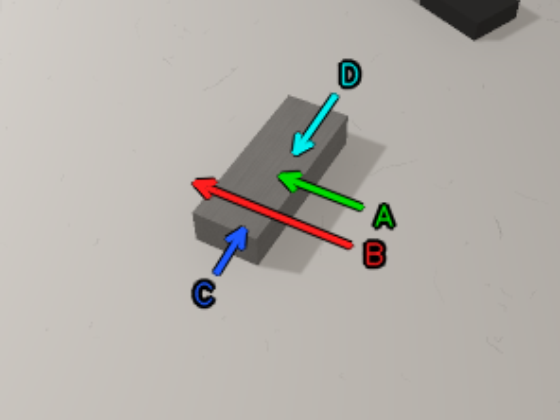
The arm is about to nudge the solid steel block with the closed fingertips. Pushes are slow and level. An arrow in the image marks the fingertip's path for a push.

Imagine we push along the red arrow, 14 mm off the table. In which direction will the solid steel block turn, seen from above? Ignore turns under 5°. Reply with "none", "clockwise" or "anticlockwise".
clockwise
